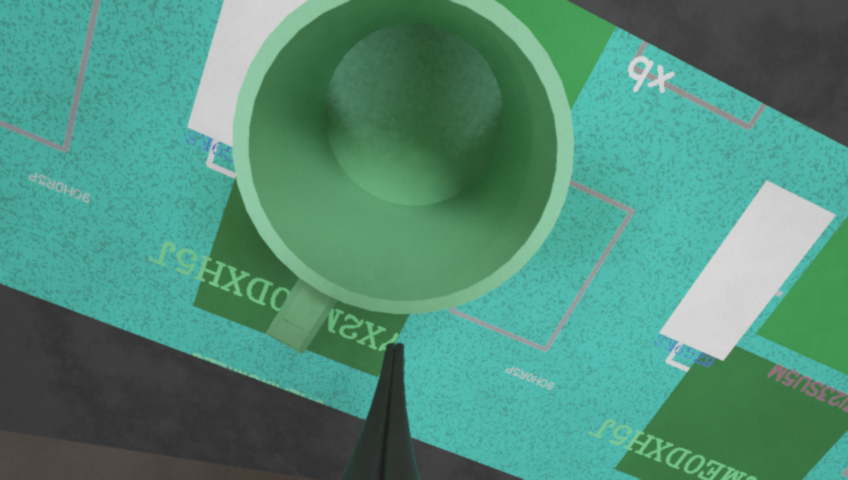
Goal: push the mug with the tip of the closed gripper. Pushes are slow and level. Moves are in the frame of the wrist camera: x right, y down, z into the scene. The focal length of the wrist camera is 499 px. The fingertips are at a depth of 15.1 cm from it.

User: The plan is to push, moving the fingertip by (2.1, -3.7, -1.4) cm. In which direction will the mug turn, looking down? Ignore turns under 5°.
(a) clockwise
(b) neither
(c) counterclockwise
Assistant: c

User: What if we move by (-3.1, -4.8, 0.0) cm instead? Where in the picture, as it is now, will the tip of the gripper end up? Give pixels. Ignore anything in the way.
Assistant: (294, 191)

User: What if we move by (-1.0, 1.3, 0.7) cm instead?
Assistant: (364, 385)
